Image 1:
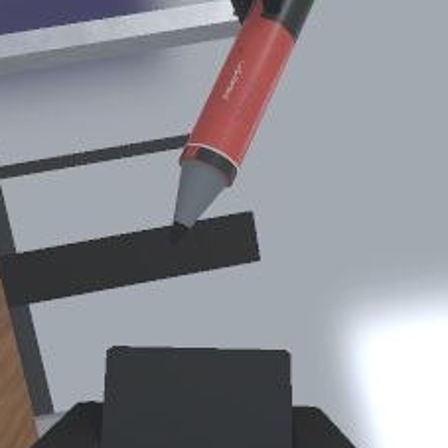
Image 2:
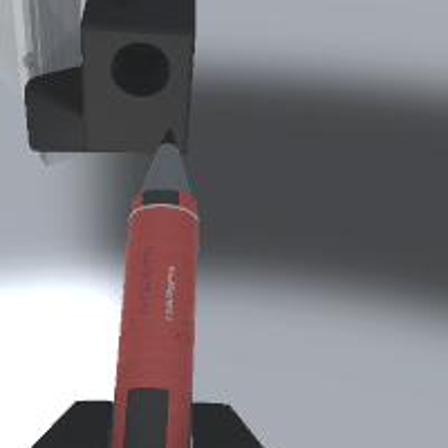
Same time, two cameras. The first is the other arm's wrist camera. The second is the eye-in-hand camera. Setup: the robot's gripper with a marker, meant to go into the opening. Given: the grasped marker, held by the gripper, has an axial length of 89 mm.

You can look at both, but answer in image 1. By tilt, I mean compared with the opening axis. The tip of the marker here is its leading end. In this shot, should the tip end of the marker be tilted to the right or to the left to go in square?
It should be tilted to the right.
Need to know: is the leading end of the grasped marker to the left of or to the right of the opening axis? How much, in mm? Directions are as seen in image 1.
0 mm
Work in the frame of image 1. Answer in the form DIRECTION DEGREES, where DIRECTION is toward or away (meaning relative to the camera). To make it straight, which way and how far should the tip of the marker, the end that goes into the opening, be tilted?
toward 2
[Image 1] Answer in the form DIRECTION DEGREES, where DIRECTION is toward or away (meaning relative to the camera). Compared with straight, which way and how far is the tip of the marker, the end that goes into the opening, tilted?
away 2
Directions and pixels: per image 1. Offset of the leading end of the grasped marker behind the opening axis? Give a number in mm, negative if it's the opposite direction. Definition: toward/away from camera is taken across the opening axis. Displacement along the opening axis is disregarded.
+8
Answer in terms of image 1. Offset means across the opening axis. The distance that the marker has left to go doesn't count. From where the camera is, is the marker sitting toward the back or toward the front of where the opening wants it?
back
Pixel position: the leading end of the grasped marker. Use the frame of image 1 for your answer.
(172, 243)
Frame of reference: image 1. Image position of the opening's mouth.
(167, 354)
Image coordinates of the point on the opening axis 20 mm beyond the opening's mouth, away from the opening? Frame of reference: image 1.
(170, 273)
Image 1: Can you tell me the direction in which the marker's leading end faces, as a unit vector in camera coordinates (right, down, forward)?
[-0.39, 0.90, -0.20]
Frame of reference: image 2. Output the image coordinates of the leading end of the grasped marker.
(169, 131)
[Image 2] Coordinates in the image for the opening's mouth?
(140, 70)
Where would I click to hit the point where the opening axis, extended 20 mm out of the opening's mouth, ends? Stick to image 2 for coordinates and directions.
(136, 108)
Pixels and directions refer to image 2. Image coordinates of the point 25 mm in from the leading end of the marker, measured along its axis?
(163, 221)
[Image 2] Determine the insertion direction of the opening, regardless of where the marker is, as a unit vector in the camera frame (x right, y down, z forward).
[0.01, -0.66, 0.75]
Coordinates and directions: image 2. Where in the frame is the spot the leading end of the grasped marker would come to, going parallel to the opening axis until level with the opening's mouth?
(171, 71)
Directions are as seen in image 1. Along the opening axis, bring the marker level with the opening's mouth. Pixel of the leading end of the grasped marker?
(168, 358)
